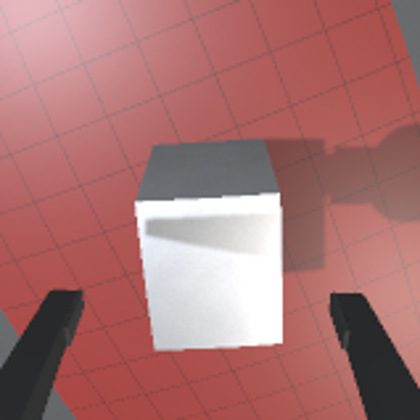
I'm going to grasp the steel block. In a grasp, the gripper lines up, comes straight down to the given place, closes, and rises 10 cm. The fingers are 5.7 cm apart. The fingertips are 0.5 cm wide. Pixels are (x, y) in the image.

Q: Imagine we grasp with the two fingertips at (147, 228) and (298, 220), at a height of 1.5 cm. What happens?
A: It's held firmly, and lifts cleanly.
